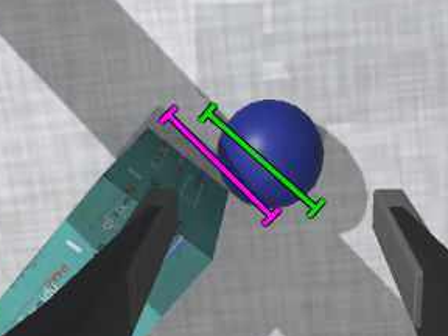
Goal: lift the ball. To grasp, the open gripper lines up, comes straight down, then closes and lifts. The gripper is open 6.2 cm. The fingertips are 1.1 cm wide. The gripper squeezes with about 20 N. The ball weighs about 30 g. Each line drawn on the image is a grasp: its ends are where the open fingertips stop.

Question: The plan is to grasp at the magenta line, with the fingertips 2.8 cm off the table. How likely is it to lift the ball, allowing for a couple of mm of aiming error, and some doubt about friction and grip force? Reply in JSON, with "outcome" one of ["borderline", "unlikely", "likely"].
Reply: {"outcome": "unlikely"}
